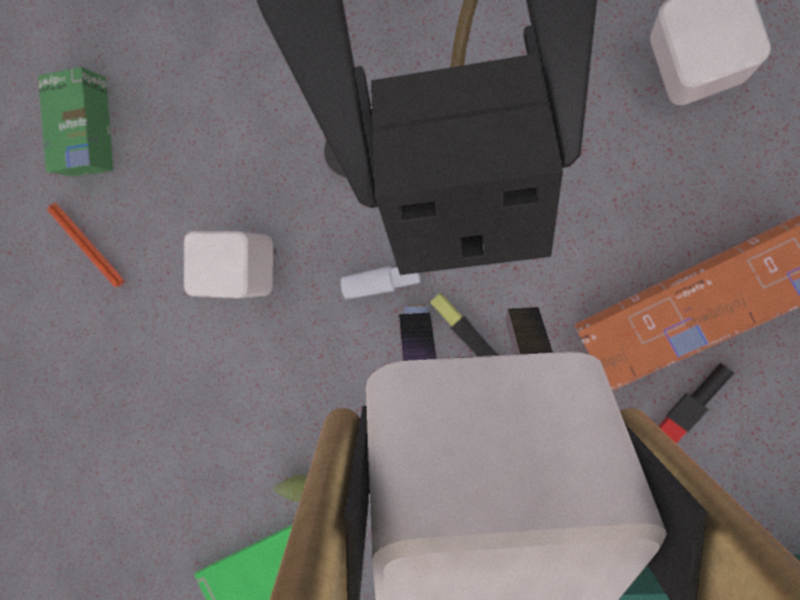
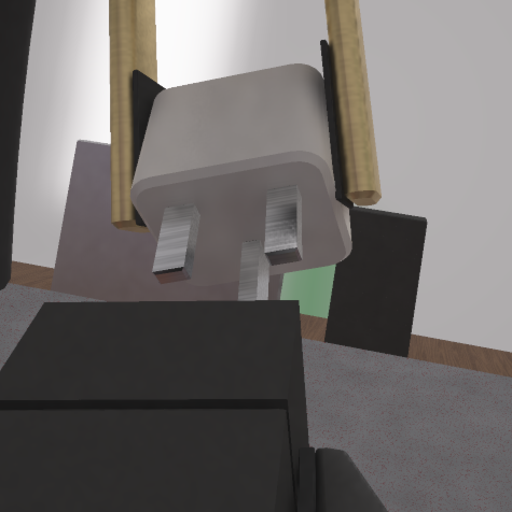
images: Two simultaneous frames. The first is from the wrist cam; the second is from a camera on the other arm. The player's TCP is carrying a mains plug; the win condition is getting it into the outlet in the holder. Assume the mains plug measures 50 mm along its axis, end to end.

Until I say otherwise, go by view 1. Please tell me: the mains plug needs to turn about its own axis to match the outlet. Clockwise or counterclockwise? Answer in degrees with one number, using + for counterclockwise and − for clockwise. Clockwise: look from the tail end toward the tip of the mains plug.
+10

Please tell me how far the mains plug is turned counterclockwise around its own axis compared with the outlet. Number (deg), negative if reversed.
-10

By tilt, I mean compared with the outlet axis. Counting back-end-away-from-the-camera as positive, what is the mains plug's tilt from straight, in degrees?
-16 degrees

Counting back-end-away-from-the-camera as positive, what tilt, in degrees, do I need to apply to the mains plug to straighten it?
16 degrees

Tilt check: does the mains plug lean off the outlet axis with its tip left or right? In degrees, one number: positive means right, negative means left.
-4

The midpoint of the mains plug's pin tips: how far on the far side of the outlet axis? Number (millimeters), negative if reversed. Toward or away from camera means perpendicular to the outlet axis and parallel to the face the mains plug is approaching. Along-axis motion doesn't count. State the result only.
+4.6

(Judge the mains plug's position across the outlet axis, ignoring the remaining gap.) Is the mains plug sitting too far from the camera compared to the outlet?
Yes

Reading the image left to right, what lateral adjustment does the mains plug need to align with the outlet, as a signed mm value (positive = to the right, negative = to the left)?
+4.5 mm

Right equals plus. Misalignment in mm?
-4.5 mm
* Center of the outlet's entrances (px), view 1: (471, 230)
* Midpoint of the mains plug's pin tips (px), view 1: (464, 345)
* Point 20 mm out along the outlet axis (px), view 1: (481, 308)
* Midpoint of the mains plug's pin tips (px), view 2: (241, 296)
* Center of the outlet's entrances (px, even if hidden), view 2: (185, 382)
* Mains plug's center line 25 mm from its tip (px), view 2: (248, 202)
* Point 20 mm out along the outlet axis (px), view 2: (210, 298)
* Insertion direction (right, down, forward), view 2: [-0.02, 0.42, -0.91]
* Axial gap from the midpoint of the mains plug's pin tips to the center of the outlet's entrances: 26.1 mm
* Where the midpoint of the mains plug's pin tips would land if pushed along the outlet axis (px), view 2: (216, 403)
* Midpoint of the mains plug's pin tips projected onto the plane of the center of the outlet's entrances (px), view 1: (453, 243)

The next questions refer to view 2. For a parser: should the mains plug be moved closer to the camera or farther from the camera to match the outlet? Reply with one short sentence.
It should be moved closer to the camera.

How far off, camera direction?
3.0 mm too far from the camera.
